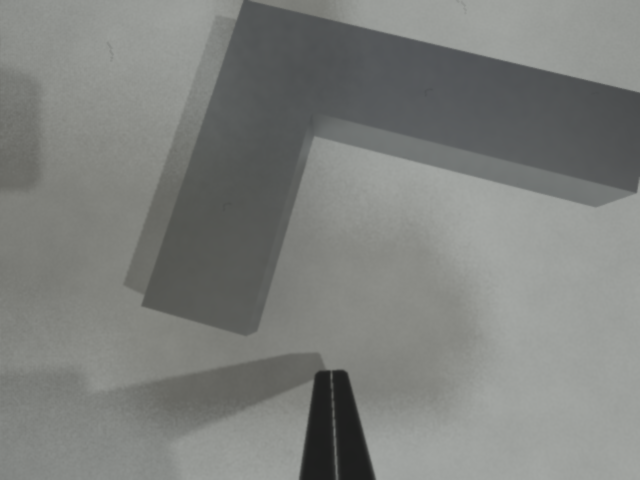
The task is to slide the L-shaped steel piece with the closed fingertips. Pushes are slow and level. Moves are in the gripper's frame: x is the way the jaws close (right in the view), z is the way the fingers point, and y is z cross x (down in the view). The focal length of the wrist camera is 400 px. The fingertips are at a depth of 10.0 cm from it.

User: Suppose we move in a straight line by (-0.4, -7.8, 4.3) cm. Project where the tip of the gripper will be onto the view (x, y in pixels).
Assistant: (299, 52)

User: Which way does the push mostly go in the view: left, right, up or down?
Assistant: up

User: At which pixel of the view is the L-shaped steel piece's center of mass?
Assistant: (359, 142)

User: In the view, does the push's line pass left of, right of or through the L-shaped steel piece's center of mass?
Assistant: Left of it

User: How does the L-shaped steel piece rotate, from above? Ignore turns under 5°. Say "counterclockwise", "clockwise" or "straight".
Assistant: clockwise
